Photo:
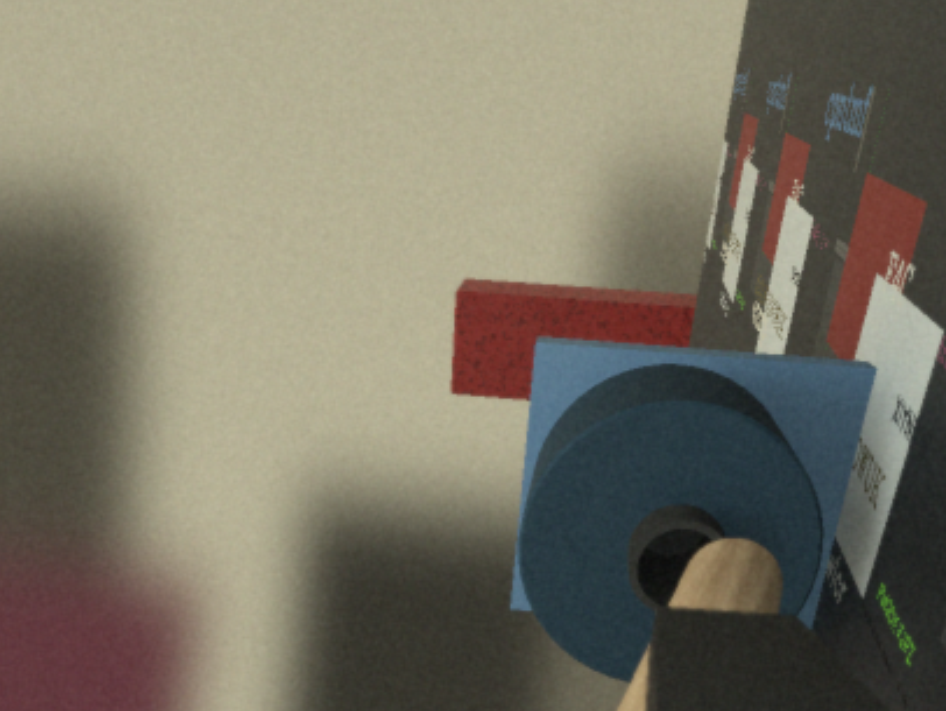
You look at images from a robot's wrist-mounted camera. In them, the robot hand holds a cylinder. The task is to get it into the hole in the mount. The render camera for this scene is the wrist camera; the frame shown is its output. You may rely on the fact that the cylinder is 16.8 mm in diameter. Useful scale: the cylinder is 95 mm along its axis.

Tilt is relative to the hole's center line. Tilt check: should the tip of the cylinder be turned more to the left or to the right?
left
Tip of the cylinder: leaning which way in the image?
Right
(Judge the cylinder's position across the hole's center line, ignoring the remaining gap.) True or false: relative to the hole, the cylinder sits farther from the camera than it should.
False
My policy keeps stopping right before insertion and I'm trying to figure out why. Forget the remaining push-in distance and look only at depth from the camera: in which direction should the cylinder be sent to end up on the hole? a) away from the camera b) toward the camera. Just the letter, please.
a
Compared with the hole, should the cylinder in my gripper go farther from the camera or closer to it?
It should go farther from the camera.
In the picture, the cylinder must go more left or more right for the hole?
More left
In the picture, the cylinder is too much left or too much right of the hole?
Too much right
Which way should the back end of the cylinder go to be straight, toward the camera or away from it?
Away from the camera, by 7.9°.
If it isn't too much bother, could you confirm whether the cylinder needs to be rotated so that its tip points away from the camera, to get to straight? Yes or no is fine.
No
